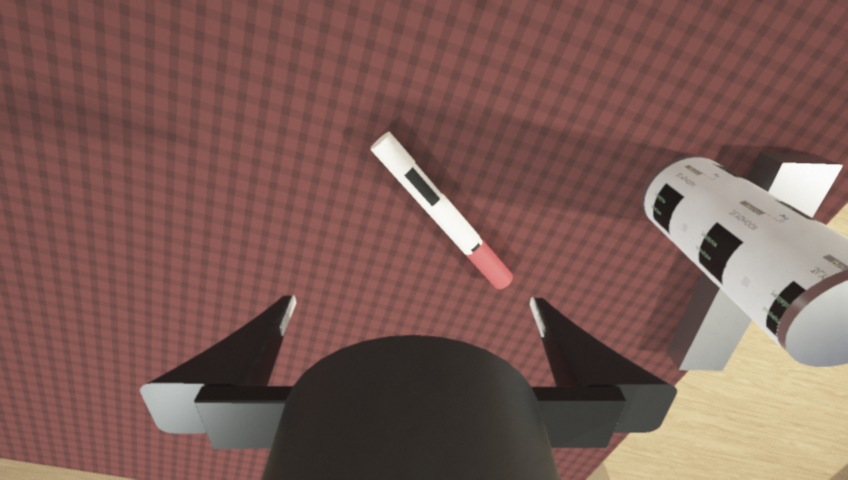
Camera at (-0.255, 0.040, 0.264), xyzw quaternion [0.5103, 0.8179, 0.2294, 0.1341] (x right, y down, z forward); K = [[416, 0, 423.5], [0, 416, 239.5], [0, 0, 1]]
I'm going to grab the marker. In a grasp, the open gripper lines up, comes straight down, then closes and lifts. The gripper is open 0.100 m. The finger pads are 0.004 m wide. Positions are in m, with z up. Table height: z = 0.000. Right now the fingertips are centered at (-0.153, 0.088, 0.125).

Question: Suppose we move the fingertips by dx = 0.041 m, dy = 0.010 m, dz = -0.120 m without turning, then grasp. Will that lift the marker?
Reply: No.

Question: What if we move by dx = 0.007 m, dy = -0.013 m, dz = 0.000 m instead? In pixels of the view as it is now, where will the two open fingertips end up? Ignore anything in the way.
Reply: (259, 300) and (495, 301)

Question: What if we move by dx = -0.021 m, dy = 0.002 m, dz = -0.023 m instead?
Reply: (326, 233) and (547, 236)

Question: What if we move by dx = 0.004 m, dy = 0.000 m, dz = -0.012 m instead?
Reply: (299, 289) and (519, 290)

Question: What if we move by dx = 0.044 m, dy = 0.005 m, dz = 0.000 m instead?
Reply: (276, 368) and (487, 369)
